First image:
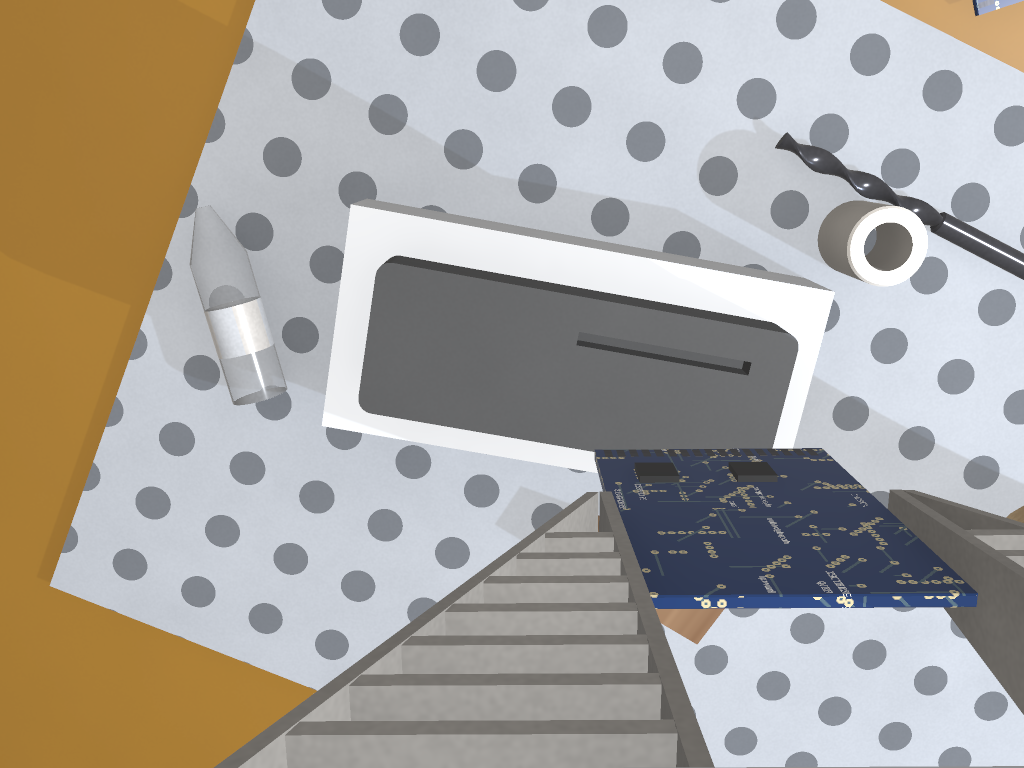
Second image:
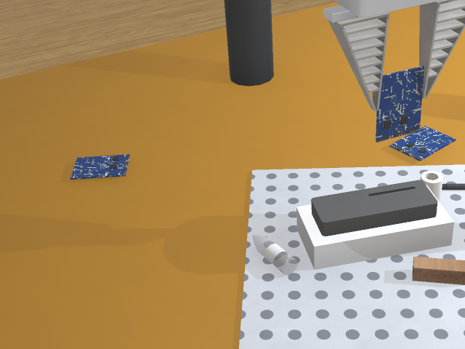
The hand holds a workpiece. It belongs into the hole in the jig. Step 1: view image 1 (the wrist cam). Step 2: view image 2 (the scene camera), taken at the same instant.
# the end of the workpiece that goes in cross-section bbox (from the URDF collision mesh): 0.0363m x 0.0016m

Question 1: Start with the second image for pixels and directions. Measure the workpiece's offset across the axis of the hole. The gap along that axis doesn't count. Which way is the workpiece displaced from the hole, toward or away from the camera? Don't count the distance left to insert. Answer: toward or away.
toward

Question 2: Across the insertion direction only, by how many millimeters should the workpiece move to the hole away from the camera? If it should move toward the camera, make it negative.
+4.3 mm

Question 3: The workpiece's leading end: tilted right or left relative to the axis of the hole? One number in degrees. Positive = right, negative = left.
1

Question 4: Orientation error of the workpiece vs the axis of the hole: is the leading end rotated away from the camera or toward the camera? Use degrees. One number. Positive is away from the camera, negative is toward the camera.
-1

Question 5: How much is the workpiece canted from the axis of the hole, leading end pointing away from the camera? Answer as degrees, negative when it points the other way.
-1

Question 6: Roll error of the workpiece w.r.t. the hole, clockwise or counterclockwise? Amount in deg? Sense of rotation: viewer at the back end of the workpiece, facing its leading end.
Counterclockwise, 11°

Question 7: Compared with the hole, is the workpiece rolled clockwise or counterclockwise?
Counterclockwise

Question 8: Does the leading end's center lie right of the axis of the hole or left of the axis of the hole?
Right

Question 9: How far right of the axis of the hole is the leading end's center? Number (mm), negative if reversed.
1.8
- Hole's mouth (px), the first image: (664, 353)
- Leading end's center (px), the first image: (707, 453)
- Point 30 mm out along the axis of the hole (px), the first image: (689, 389)
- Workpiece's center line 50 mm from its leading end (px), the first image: (800, 594)
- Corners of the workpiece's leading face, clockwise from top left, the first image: (594, 449), (821, 447), (820, 457), (594, 458)
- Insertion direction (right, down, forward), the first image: [0.01, -0.25, 0.97]
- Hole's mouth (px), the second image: (392, 191)
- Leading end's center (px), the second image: (397, 136)
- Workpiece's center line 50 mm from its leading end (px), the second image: (401, 73)
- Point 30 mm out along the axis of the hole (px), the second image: (393, 158)
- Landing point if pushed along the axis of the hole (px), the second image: (394, 194)
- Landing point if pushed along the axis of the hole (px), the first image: (659, 374)

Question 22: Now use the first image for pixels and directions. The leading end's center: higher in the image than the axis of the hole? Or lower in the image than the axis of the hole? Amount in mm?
Lower, 4.6 mm

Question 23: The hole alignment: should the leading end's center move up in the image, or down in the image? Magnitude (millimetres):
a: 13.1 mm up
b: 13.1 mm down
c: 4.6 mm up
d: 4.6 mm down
c
